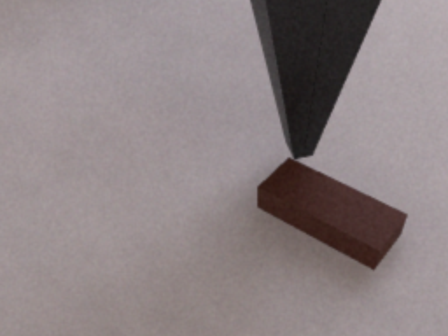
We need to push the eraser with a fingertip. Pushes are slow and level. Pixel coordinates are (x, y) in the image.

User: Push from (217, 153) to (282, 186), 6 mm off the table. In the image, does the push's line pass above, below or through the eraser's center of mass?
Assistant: Through it

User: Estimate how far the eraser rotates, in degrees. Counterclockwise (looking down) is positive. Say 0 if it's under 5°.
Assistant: 0
